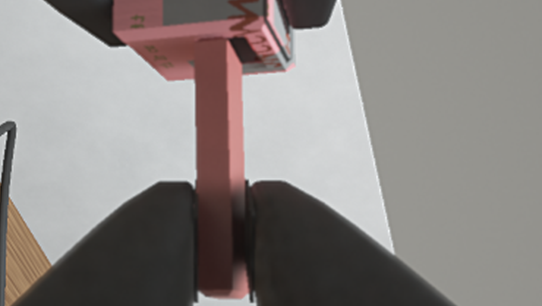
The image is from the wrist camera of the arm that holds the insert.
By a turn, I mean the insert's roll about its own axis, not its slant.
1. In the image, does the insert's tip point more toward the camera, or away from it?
Away
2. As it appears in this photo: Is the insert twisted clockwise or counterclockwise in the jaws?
Counterclockwise
